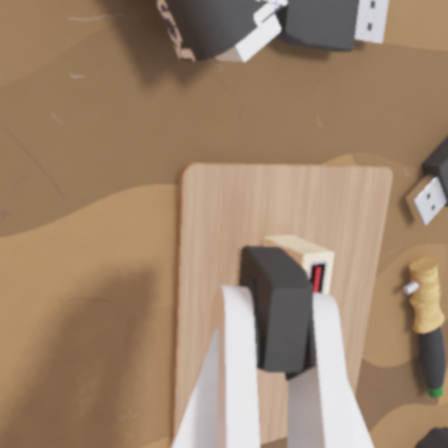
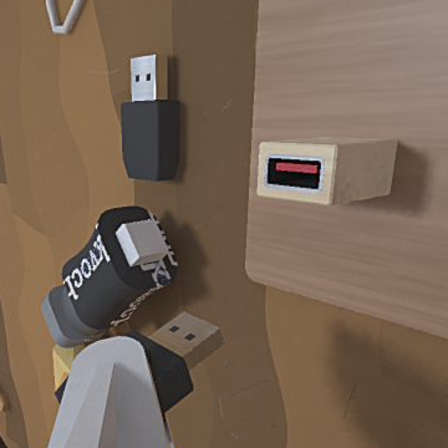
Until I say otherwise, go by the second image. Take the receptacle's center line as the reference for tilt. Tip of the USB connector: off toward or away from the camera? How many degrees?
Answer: Toward, 9°
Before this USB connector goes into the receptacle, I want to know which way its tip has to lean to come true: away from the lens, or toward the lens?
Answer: Away from the lens
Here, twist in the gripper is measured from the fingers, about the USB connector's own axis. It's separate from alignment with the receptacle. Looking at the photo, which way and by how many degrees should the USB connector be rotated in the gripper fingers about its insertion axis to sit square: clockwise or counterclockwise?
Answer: clockwise, 3°
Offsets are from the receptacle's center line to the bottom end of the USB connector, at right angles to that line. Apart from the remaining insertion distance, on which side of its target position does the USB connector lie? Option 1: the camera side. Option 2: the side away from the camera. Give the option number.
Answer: 2
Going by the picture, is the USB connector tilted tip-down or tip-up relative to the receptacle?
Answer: tip-up
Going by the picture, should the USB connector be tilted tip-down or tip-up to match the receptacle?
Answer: tip-down
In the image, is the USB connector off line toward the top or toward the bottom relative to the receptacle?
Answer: Toward the bottom
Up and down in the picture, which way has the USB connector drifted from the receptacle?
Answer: Down
